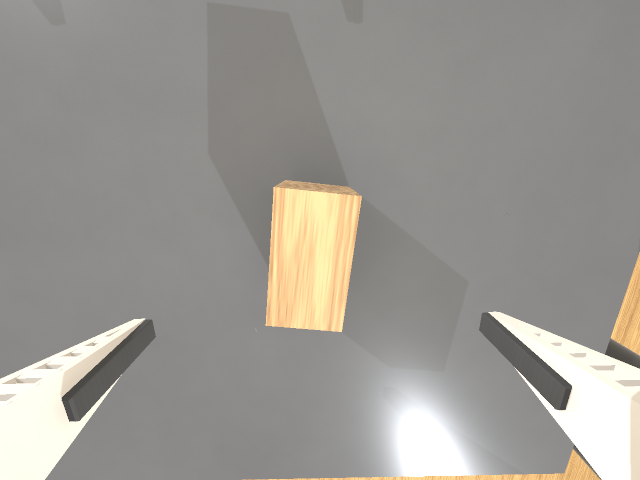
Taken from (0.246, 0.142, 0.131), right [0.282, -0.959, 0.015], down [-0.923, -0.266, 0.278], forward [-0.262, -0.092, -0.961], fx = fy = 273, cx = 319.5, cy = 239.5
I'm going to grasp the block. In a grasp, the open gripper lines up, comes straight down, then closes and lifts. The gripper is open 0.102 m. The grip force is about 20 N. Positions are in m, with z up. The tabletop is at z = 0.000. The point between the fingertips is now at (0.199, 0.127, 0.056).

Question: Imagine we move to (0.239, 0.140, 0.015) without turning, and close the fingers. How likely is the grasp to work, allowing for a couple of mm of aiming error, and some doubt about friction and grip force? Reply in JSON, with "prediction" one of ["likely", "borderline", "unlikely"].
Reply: {"prediction": "borderline"}

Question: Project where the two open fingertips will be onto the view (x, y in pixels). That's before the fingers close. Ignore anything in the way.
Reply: (190, 181) and (436, 178)

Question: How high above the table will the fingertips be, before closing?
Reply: 0.015 m

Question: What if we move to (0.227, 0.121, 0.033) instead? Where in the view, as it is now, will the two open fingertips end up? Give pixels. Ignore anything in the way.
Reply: (216, 232) and (492, 227)

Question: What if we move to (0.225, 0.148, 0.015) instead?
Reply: (168, 208) and (407, 205)

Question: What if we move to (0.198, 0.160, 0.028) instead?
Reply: (111, 269) and (365, 264)
